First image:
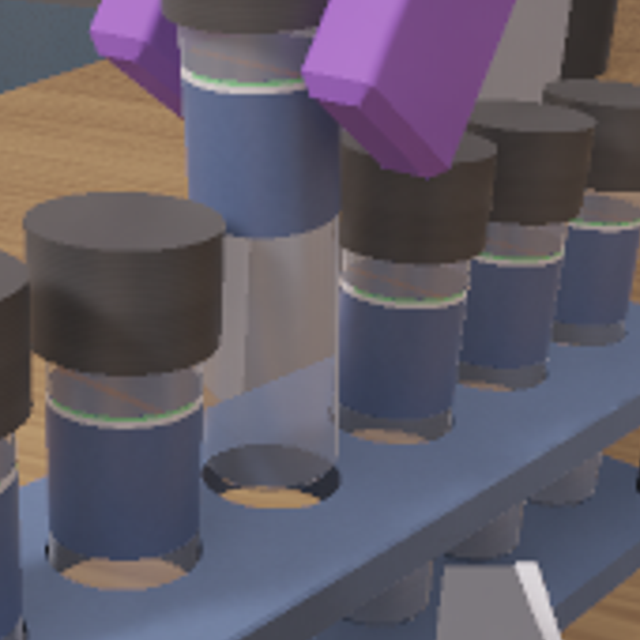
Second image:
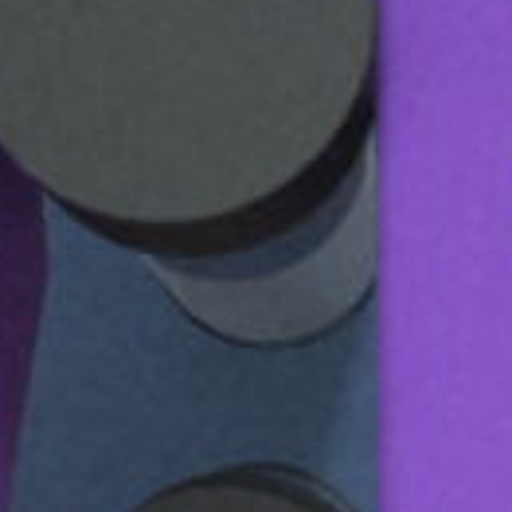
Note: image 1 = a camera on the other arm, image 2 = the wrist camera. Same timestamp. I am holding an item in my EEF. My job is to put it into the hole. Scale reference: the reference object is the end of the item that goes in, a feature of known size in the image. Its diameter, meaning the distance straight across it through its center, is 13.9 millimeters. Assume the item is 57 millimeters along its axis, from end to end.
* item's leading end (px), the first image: (271, 458)
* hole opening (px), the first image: (271, 475)
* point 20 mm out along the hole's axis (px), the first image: (281, 294)
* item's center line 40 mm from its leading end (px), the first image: (260, 76)
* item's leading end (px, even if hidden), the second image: (269, 225)
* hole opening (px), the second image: (271, 227)
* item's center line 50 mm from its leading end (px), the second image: (183, 50)
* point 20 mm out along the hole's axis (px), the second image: (249, 223)
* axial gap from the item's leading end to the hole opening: 2.0 mm
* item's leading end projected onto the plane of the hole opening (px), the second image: (271, 225)
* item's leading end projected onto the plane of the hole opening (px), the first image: (270, 475)
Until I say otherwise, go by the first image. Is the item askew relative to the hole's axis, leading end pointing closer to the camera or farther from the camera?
farther
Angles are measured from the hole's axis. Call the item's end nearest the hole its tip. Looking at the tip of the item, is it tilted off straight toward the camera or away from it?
Away
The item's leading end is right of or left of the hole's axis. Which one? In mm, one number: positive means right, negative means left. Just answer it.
-0.1
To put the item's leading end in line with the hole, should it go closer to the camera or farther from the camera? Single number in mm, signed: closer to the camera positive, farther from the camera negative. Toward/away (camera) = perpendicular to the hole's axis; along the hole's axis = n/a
-0.1
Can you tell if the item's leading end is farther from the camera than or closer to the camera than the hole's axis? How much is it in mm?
closer, 0.1 mm
